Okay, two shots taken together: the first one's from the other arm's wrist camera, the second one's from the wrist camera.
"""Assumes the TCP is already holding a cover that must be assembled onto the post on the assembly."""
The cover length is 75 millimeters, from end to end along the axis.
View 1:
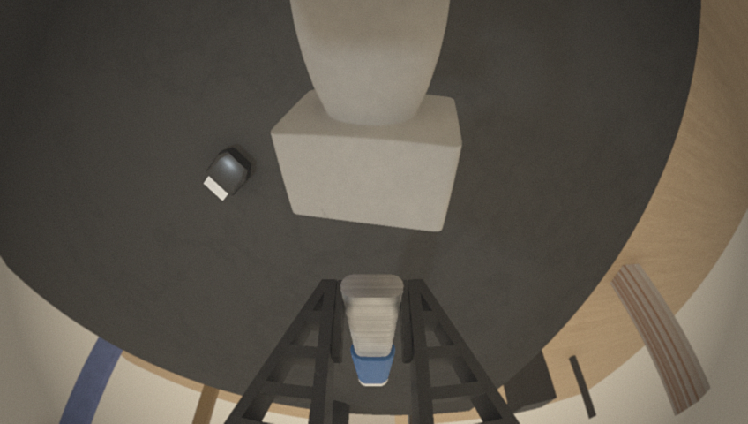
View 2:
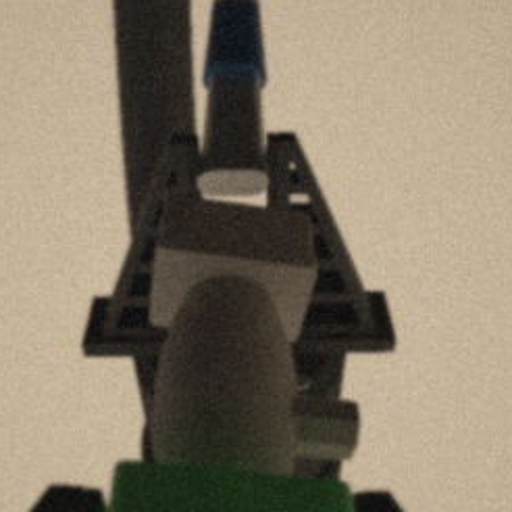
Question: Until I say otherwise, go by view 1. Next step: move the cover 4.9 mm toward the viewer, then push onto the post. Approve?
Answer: Not yet. Roll the cover 10° anticlockwise, as seen from its back end. Then make that move, and push it straight on.

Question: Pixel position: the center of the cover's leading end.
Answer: (372, 190)

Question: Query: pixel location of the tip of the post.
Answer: (372, 285)

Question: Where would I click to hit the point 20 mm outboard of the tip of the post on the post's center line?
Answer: (371, 237)

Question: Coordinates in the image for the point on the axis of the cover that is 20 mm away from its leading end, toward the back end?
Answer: (370, 89)

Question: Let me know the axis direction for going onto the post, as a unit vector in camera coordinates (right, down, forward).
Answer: [0.00, 0.70, 0.72]

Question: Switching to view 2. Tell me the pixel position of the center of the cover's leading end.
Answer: (232, 239)

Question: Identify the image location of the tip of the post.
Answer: (232, 183)

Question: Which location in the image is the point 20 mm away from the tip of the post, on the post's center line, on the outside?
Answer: (232, 235)

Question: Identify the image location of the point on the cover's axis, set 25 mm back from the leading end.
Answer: (228, 333)

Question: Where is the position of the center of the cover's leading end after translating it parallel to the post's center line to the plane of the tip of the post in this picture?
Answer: (233, 164)

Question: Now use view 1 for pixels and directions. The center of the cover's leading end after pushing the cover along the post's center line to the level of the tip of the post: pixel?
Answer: (372, 269)
